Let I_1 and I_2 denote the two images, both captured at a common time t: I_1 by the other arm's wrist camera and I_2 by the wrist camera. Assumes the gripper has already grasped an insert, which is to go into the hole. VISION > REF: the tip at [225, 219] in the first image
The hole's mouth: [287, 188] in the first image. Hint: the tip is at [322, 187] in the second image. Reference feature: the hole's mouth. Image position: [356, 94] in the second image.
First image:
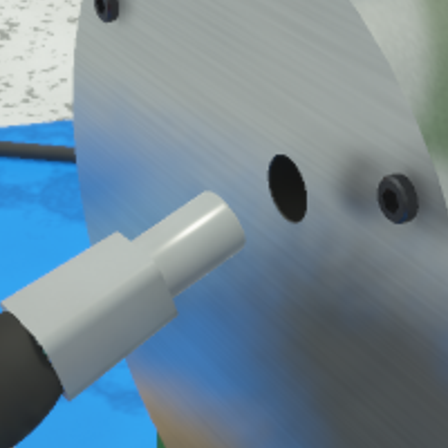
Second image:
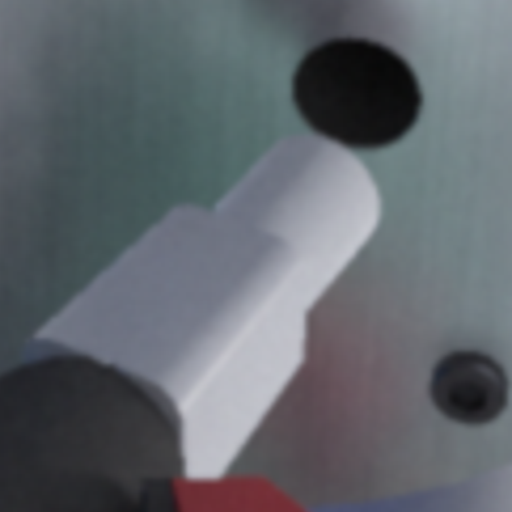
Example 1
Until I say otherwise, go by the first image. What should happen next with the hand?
Swing the insert's back end 18° up in the image and 8° toward the camera, pivoting on its tip. Shift the insert 1.5 mm up in the image and 0.7 mm away from the camera. Then guide it straight in.
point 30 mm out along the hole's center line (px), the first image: [79, 247]
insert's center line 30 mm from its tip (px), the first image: [28, 355]
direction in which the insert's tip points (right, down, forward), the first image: [0.77, -0.53, 0.36]
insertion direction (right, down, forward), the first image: [0.85, -0.23, 0.48]
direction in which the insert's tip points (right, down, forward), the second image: [0.57, -0.39, 0.73]
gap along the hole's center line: 10.4 mm
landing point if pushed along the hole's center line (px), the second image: [342, 109]
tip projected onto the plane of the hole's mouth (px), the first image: [293, 199]
